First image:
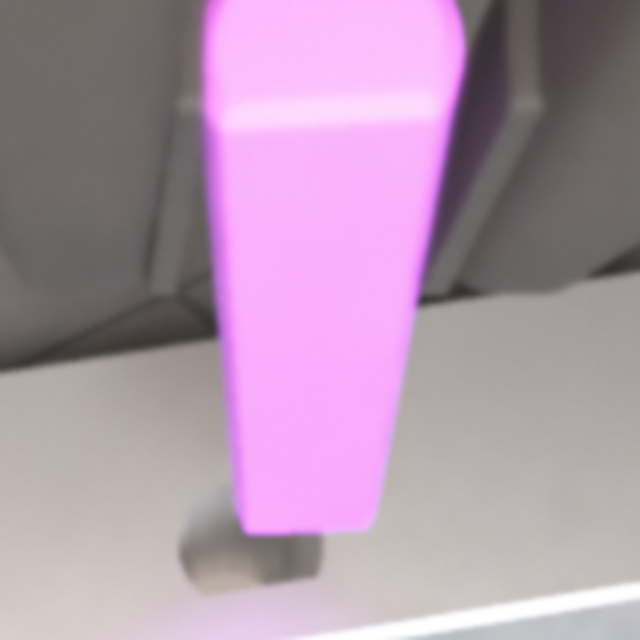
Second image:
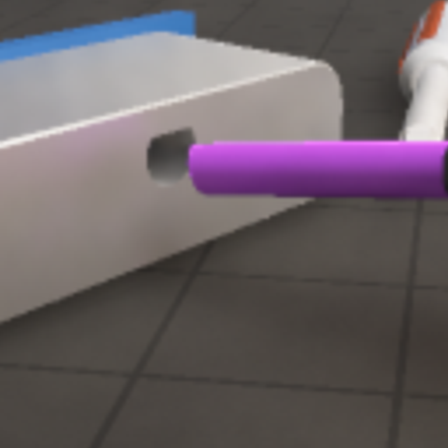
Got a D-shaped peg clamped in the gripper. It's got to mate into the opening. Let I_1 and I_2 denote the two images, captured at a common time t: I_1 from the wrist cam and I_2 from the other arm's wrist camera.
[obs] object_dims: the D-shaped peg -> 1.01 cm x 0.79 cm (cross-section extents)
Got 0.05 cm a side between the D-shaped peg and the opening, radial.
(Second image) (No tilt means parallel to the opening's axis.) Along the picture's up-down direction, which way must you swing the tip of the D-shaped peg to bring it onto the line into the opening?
Upward
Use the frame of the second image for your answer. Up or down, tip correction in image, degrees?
Up 12°
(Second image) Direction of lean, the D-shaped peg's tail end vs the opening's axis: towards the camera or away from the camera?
away
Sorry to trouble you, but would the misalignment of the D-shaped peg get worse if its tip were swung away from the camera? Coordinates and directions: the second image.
No
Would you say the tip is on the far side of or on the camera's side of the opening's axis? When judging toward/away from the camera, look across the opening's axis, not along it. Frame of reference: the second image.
camera's side
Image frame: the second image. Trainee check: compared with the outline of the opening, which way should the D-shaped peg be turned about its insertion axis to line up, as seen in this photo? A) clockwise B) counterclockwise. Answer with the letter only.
B
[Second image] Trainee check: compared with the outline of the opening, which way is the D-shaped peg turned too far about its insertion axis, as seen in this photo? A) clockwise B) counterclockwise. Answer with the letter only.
A
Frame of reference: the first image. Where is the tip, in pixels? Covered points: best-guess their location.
(305, 492)
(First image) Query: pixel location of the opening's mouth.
(251, 546)
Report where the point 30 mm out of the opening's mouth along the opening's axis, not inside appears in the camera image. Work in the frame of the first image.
(299, 346)
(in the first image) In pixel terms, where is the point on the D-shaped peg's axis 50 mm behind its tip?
(318, 224)
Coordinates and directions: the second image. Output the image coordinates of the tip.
(204, 162)
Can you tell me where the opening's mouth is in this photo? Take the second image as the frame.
(171, 152)
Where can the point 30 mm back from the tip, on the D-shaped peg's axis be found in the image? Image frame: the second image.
(371, 162)
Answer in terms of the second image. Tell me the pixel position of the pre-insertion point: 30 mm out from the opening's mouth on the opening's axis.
(312, 191)
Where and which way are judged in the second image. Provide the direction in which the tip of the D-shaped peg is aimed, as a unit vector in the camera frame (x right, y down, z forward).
[-0.85, 0.07, 0.52]
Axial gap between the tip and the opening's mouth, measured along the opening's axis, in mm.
10.3 mm
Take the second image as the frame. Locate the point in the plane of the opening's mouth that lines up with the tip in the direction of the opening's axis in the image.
(159, 149)
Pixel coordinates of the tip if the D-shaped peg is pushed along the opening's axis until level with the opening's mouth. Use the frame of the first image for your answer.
(288, 552)
